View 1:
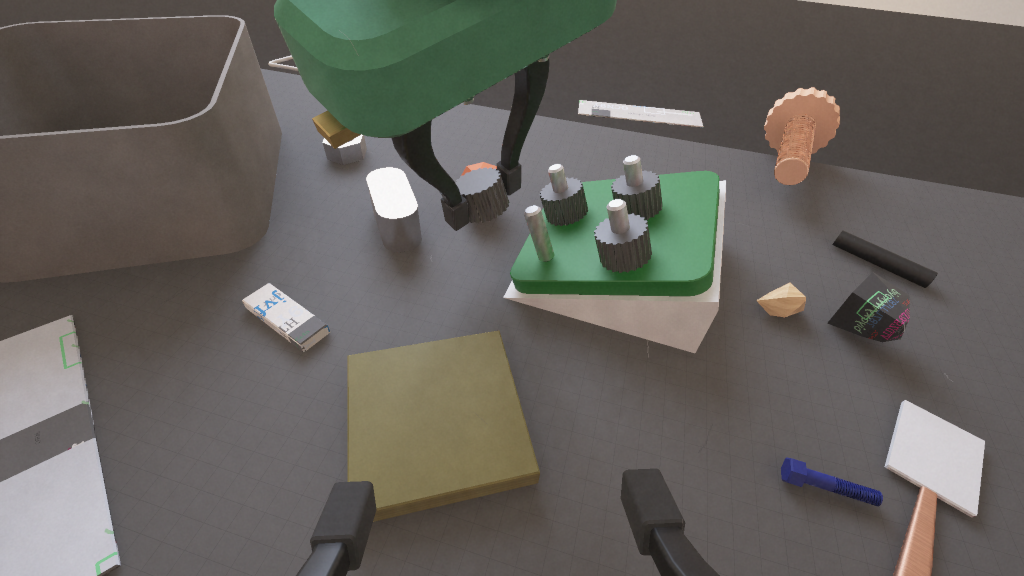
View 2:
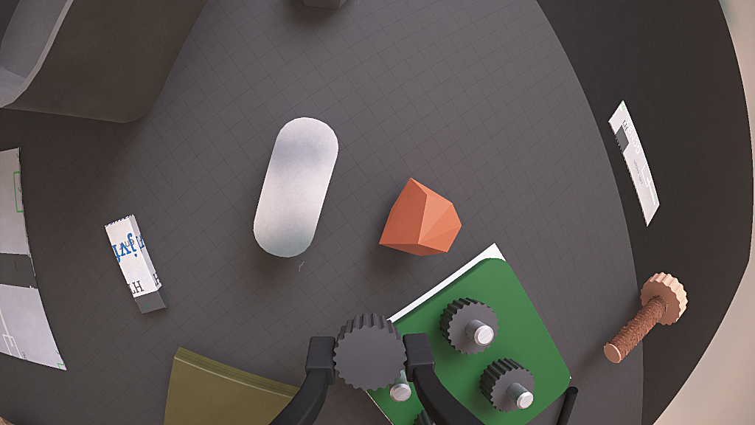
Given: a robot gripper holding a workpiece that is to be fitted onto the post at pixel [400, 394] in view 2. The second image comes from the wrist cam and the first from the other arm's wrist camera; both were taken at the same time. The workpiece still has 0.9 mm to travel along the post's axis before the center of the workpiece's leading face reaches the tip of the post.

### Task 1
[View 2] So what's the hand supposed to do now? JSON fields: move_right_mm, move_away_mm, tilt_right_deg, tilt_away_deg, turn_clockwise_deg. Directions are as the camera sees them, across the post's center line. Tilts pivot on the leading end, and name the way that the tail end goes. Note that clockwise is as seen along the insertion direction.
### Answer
{"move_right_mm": 8.3, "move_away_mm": 24.9, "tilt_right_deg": 1, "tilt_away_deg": -3, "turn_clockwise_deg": 0}

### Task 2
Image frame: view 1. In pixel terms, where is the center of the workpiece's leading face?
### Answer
(486, 208)

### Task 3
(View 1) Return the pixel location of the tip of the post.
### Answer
(531, 209)

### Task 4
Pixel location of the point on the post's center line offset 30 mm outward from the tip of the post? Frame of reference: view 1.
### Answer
(513, 153)

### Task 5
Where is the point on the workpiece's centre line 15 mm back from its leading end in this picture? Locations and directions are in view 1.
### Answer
(477, 183)

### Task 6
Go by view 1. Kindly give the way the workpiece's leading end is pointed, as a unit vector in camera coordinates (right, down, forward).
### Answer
[0.26, 0.71, 0.65]

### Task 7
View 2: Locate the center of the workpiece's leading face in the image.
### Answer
(369, 343)

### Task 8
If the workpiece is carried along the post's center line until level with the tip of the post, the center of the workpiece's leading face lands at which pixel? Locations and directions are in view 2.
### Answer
(369, 342)

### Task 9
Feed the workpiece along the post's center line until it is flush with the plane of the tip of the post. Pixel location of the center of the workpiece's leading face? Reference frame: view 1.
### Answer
(486, 210)

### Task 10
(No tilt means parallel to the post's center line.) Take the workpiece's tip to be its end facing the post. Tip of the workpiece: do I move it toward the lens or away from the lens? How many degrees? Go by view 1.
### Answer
Toward the lens, 3°
